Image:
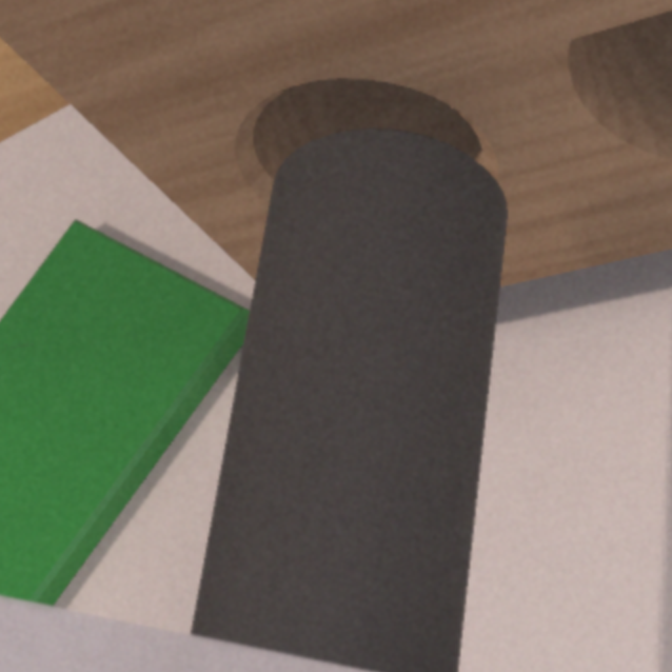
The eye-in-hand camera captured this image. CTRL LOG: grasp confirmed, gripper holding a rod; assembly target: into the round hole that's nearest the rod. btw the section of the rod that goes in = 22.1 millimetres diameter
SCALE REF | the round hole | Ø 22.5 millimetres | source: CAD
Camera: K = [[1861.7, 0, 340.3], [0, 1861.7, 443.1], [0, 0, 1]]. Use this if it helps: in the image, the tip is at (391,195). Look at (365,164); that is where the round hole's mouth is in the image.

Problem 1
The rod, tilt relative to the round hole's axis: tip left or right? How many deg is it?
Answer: right, 0.5°

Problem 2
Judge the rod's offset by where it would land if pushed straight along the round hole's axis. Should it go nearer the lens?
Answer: No

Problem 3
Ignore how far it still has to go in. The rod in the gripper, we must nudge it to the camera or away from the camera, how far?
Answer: Away from the camera, 3.9 mm.

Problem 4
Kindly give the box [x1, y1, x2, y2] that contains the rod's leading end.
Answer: [285, 128, 497, 257]

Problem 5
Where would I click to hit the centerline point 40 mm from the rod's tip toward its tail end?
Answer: (334,584)

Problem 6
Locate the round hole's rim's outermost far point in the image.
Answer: (357,230)

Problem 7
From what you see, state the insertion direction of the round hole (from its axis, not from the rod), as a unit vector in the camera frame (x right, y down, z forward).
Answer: [0.12, -0.87, 0.47]

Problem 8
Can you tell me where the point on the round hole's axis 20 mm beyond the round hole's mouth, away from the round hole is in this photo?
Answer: (340,340)

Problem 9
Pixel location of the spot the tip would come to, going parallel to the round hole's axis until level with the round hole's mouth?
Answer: (398,144)
